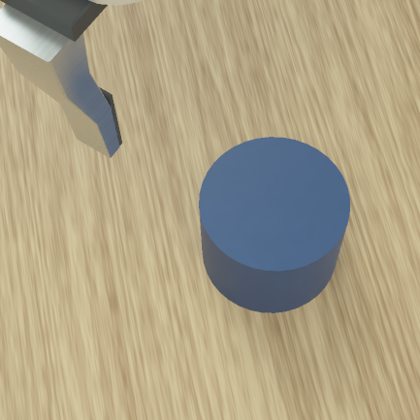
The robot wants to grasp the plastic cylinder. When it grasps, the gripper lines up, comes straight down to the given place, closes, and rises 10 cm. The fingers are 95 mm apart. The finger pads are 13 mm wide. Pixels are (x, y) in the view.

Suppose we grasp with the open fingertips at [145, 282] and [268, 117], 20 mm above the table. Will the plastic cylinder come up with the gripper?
No
